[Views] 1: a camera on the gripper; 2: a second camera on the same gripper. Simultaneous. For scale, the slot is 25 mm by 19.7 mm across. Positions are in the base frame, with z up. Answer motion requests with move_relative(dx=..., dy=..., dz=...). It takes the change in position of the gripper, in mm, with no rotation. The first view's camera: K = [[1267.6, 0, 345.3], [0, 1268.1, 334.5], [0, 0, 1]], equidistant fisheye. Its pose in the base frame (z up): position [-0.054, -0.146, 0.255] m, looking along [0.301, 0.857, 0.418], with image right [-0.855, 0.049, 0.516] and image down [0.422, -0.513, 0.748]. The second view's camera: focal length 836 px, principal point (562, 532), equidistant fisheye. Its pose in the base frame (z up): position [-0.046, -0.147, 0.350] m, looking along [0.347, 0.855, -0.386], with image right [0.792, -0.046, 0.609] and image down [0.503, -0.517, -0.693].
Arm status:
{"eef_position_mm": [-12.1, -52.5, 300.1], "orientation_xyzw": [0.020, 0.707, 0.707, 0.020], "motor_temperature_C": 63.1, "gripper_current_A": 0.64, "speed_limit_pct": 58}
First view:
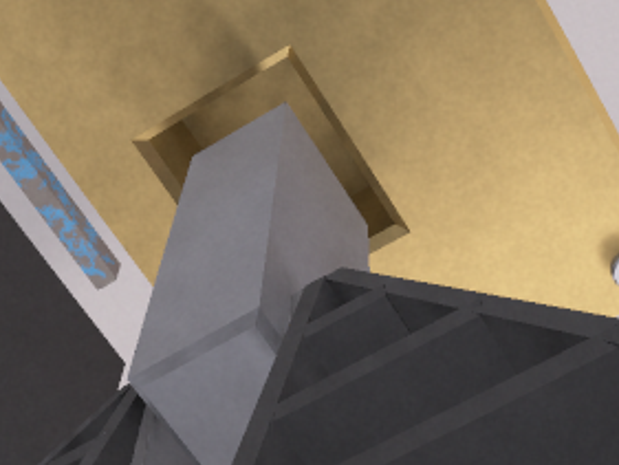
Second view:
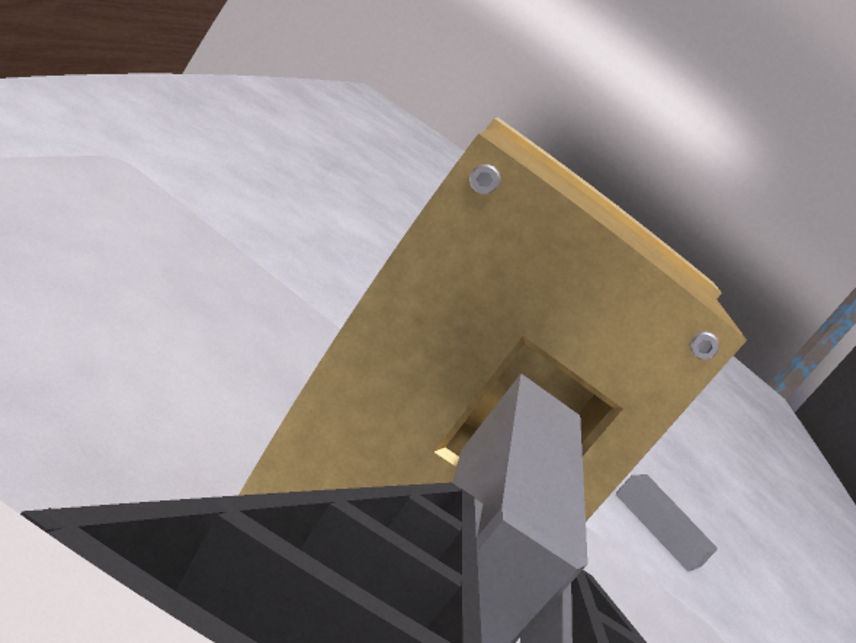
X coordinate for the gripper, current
-12.1

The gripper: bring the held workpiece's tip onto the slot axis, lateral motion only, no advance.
move_relative(dx=1.4, dy=-0.1, dz=0.0)

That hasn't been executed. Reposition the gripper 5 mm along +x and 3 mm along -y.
move_relative(dx=5.0, dy=-3.0, dz=0.0)
